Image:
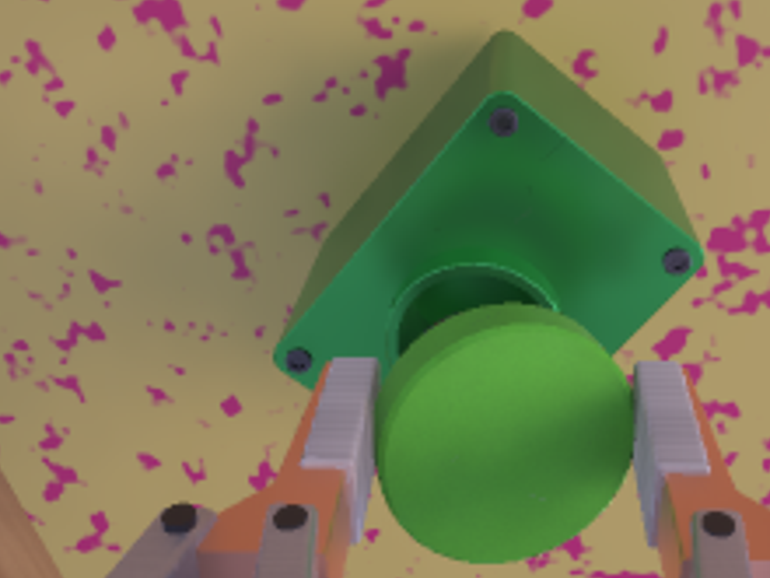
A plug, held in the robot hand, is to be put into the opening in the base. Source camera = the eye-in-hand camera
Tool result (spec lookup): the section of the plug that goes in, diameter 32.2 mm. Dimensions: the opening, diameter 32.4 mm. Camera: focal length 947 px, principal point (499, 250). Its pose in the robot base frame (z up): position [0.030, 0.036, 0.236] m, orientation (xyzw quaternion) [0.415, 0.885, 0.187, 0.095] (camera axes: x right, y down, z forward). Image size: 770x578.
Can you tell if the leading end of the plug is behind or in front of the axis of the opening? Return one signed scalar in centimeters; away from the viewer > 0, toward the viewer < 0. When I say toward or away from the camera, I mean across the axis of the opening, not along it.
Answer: 0.00
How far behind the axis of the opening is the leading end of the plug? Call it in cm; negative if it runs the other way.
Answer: 0.00
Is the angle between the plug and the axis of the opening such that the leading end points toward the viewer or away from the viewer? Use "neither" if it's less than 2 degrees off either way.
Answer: Away
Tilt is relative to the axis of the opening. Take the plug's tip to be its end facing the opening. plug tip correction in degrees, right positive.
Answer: 15
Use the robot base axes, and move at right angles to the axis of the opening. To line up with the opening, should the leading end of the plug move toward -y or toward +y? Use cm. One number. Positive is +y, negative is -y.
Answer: 0.00
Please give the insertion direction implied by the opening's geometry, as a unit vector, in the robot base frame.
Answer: [0.00, 0.00, -1.00]
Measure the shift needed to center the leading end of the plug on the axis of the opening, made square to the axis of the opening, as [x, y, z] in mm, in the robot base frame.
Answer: [0.0, 0.0, 0.0]
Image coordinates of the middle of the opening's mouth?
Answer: (475, 345)
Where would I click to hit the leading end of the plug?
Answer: (472, 375)
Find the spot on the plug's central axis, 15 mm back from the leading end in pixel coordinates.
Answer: (492, 411)
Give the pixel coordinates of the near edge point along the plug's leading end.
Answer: (475, 309)
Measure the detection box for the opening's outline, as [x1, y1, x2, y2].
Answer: [396, 274, 553, 411]
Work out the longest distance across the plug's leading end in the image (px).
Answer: 141 px
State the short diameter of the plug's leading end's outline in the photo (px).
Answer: 123 px
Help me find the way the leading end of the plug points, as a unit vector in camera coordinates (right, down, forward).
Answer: [-0.26, -0.31, 0.92]
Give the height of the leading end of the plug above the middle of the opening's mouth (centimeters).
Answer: 1.17 cm
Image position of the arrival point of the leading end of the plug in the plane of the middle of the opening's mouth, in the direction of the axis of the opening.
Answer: (475, 345)
